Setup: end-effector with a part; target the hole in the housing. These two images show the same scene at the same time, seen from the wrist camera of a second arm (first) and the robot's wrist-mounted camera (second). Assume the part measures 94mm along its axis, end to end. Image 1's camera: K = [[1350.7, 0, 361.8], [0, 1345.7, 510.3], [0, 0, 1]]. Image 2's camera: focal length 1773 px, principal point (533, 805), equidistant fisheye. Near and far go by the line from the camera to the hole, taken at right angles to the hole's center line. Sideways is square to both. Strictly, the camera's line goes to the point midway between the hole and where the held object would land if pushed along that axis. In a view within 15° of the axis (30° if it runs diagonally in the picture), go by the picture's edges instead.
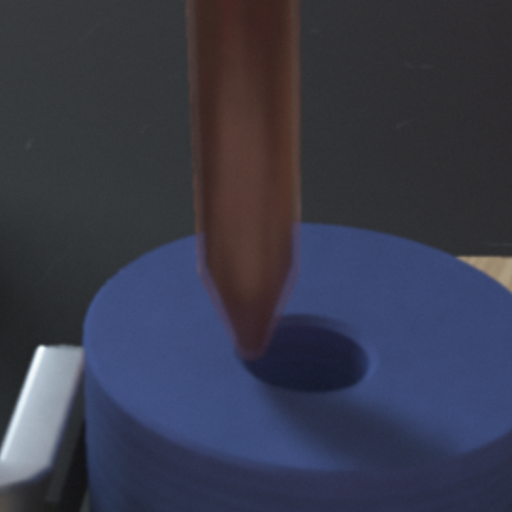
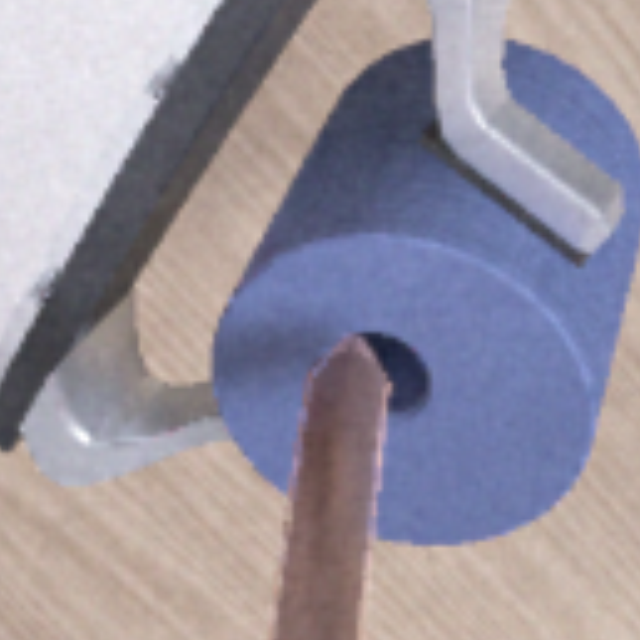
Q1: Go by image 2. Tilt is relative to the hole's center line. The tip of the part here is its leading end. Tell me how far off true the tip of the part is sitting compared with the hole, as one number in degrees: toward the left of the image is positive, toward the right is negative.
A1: 9°
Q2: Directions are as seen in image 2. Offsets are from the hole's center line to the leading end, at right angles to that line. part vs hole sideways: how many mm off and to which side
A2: 4 mm, left
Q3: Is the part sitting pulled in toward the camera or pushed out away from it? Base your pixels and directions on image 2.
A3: Pulled in toward the camera, 6 mm.
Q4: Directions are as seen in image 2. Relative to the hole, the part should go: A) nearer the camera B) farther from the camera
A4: B
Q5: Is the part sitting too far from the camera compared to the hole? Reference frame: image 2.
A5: No
